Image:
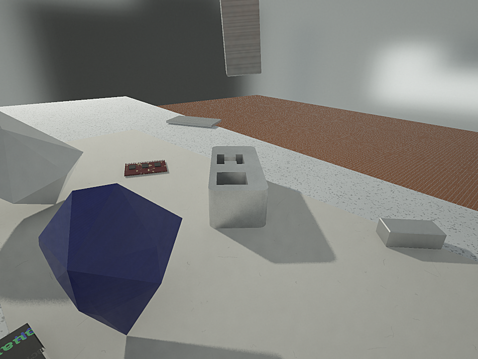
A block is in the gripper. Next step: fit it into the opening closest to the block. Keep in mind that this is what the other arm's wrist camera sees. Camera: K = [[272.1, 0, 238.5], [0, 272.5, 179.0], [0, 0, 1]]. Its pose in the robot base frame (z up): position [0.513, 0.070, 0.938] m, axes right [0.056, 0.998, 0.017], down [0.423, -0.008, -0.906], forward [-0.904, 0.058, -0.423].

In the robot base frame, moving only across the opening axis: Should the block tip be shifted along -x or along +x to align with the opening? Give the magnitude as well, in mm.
+x, 8.4 mm

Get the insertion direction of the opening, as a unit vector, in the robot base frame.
[0.00, 0.00, -1.00]

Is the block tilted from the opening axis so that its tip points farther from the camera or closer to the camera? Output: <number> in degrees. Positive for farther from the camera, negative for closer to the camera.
1.5

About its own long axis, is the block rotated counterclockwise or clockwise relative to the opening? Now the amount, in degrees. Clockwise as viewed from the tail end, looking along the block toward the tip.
Counterclockwise, 1.0 degrees

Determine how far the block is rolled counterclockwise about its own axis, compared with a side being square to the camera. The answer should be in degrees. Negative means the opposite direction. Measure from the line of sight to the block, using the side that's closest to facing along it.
4.6

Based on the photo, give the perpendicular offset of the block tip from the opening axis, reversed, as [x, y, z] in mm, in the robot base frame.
[8.4, -7.8, 0.0]

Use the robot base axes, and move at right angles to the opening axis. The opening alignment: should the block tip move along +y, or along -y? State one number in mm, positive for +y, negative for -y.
-7.8

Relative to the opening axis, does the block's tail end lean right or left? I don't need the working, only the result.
Left

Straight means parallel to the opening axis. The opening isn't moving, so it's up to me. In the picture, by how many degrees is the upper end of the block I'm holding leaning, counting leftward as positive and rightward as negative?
5.1°

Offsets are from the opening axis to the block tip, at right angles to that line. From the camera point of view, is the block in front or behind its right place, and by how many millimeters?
Behind, 8.8 mm

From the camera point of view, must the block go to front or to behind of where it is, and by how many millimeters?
To front, 8.8 mm
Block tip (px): [242, 73]
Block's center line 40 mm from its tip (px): [238, 7]
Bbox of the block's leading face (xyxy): [226, 71, 260, 76]
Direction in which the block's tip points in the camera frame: [0.07, 0.89, 0.45]
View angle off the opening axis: 65.2 degrees
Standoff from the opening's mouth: 77.8 mm
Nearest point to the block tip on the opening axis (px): [232, 74]
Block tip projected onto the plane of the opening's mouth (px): [240, 173]
